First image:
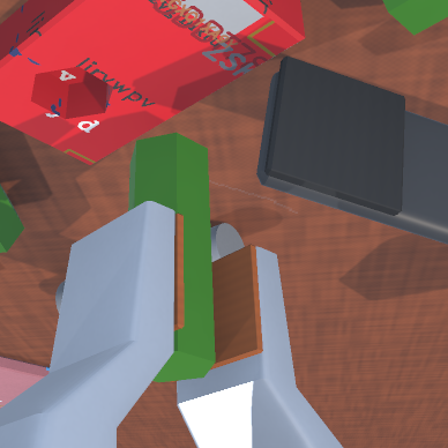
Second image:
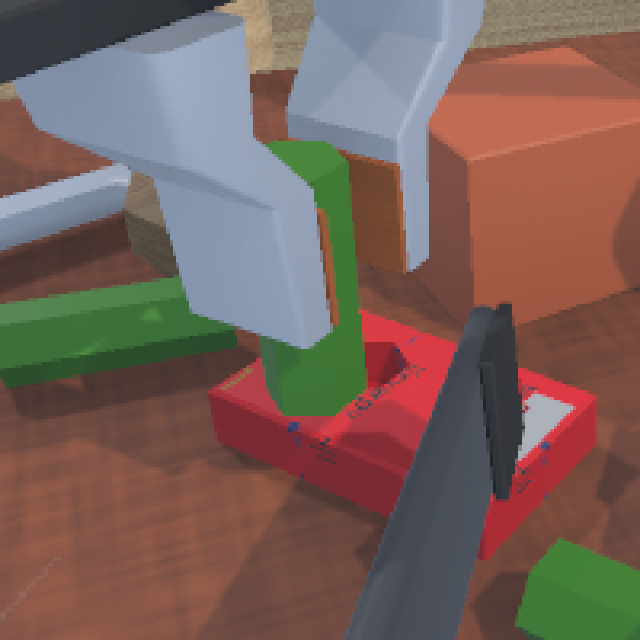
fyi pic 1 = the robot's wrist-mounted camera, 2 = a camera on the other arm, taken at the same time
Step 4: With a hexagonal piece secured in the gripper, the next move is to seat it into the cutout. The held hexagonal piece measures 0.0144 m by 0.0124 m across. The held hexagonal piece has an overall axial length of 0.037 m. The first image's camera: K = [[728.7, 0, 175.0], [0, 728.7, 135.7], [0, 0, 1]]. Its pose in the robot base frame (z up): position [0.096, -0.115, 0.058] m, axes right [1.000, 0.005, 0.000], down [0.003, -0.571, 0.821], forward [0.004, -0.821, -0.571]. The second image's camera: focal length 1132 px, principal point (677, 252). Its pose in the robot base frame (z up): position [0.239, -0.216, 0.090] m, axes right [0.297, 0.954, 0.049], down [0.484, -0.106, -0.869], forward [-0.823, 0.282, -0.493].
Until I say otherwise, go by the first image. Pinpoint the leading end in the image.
(168, 155)

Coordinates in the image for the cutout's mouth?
(71, 94)

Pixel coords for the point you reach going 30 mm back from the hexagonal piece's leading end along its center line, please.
(167, 320)

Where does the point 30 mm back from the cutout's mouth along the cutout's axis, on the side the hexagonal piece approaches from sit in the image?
(55, 251)

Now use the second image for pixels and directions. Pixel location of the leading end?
(317, 389)

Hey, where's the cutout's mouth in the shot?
(363, 364)

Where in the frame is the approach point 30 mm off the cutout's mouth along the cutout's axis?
(346, 202)

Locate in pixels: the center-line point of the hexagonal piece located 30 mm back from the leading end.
(296, 209)

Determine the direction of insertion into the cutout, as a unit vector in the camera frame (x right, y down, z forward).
[-0.05, 0.87, 0.49]

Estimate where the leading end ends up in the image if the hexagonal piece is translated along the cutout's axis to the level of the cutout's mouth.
(323, 433)

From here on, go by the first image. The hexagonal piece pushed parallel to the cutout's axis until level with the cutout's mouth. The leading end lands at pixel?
(168, 118)

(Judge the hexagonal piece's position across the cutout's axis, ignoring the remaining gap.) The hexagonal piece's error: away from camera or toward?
Away from the camera.

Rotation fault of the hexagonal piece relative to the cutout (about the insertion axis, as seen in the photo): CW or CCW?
CCW

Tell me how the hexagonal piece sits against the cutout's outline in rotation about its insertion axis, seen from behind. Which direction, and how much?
Counterclockwise, 3.8 degrees

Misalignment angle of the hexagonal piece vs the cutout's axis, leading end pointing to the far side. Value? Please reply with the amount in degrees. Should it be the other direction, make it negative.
0.9
